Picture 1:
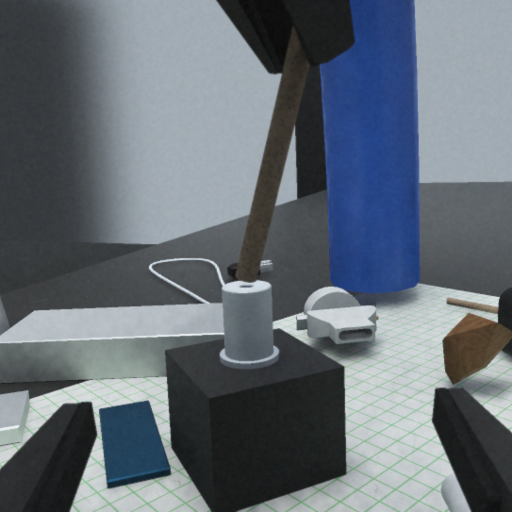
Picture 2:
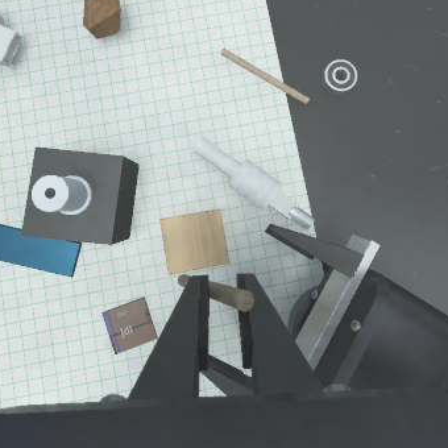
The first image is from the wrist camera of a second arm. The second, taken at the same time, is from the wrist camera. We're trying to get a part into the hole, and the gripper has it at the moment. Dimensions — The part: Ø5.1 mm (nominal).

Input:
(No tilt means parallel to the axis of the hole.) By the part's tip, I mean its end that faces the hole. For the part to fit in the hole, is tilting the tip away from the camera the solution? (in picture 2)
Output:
No
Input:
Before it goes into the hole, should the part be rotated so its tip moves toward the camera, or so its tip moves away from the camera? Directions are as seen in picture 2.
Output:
It should be rotated so its tip moves toward the camera.
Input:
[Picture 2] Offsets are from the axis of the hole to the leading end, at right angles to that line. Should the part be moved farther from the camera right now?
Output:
Yes
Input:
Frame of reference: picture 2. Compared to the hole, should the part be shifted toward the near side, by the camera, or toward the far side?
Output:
Toward the far side, 58.8 mm.
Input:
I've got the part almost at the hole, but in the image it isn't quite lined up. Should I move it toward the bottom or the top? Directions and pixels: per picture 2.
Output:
top
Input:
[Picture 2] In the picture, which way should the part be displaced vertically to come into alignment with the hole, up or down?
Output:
Up
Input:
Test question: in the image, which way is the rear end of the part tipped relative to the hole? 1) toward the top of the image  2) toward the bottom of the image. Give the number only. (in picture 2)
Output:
1
